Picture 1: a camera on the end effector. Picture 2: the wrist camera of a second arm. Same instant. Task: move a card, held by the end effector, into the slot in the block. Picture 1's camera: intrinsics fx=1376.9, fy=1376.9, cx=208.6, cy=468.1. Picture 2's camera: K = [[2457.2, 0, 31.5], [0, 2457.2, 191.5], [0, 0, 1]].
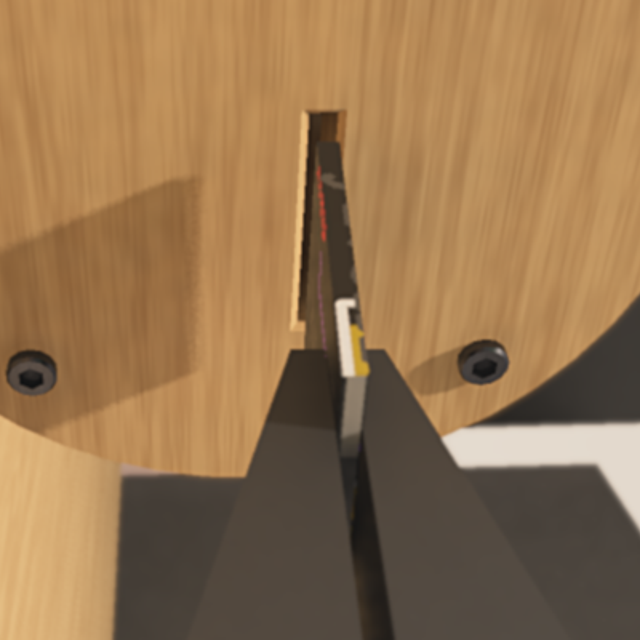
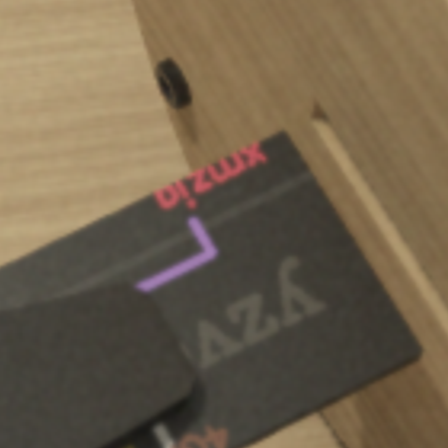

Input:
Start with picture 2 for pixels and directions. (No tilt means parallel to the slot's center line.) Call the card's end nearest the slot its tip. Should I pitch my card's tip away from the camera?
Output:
Yes.

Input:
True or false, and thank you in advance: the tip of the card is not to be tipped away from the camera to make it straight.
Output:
False

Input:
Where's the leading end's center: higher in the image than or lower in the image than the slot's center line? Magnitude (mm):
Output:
0.0 mm
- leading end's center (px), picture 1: [320, 249]
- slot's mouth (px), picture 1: [316, 228]
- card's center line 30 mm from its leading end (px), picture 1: [341, 470]
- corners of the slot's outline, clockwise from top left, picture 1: [309, 116], [339, 115], [323, 325], [297, 326]
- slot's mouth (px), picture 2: [387, 225]
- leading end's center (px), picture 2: [352, 241]
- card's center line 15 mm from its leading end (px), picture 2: [203, 315]
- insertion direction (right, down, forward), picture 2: [0.89, -0.41, 0.21]
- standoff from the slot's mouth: 3.6 mm
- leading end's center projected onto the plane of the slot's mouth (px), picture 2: [387, 224]
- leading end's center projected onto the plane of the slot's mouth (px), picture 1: [317, 227]

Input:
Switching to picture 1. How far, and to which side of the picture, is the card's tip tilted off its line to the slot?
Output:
2.0° to the right

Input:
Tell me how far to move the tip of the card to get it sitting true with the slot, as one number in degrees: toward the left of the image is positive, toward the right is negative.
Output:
2.0°
